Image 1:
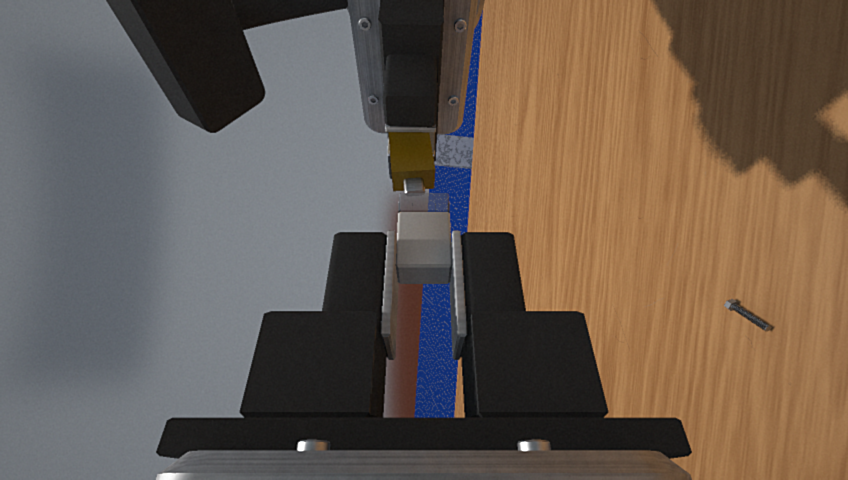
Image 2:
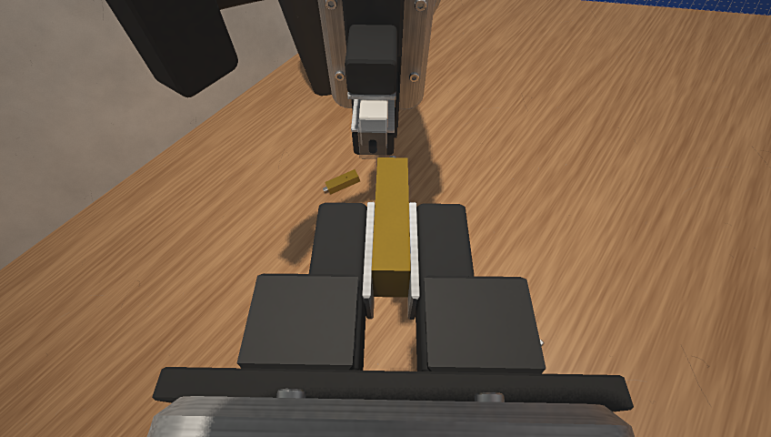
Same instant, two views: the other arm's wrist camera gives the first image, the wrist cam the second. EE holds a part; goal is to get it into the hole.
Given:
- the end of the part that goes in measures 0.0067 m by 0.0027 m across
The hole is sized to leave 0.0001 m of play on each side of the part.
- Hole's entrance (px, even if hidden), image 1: (423, 203)
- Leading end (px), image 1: (415, 193)
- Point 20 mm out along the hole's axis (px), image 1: (423, 155)
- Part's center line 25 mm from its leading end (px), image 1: (408, 140)
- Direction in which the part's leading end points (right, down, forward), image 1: [0.10, 0.83, -0.55]
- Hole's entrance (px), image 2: (372, 146)
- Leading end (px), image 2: (392, 162)
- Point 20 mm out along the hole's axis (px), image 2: (370, 191)
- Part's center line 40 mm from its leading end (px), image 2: (391, 267)
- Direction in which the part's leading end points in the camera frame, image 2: [0.02, -0.78, 0.62]
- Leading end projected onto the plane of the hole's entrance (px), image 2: (392, 141)
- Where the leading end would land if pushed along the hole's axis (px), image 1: (414, 218)
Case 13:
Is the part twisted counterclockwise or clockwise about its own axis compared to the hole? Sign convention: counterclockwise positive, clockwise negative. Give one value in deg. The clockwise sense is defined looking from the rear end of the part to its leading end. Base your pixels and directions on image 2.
+1
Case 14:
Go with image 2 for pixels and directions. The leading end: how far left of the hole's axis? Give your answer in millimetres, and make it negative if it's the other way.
-7.0
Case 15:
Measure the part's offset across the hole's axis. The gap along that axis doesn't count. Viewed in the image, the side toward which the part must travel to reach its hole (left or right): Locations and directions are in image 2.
Left
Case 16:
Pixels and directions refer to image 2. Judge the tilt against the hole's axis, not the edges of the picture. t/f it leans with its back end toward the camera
true
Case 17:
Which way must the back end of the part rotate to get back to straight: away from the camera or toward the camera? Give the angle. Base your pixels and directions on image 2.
Away from the camera, 6°
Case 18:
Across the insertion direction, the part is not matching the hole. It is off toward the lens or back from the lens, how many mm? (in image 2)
Toward the lens, 3.0 mm.
